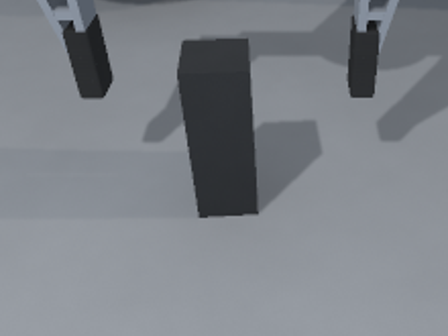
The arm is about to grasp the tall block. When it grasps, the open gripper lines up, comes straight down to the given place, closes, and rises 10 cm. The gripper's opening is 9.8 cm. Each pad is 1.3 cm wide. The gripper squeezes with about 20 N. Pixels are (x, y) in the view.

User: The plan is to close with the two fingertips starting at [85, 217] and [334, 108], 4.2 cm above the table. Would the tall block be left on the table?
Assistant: Yes.
